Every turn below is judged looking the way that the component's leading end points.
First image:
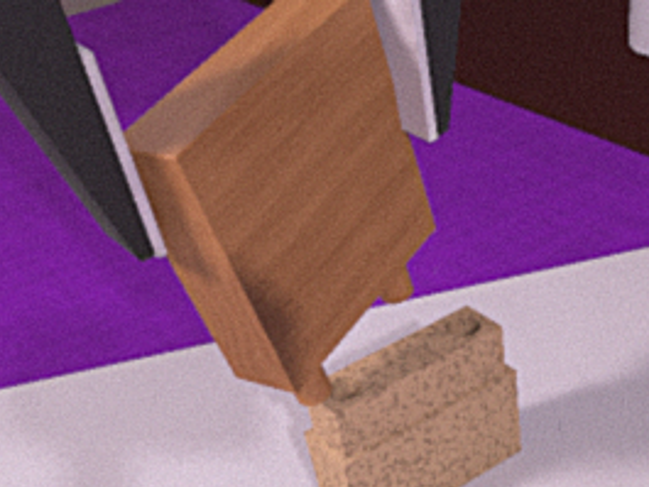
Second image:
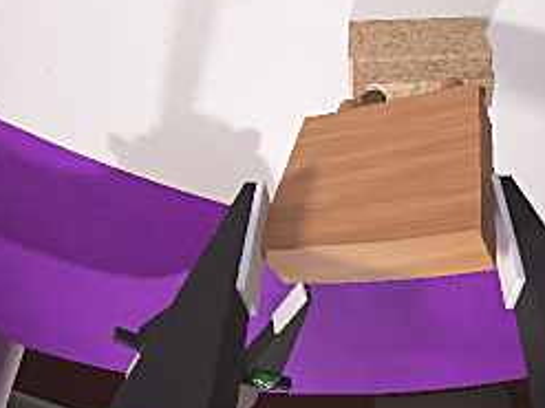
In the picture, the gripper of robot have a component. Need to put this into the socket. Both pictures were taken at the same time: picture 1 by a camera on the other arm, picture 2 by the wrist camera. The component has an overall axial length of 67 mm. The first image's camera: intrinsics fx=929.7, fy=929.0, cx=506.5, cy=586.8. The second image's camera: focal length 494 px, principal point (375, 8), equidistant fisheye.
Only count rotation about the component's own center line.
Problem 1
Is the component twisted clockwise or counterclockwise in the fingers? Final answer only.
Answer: Counterclockwise
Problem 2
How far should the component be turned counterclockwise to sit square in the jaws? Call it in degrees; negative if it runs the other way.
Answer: -20
